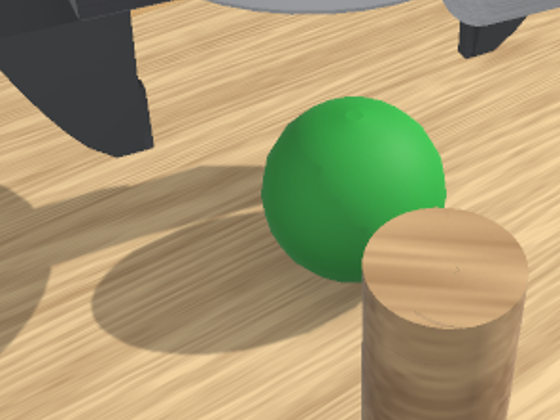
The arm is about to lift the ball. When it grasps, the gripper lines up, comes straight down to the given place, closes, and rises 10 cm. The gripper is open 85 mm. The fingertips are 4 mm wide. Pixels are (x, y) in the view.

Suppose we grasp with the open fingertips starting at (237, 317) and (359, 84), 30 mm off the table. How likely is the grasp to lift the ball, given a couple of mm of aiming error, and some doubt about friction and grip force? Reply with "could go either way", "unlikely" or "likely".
could go either way
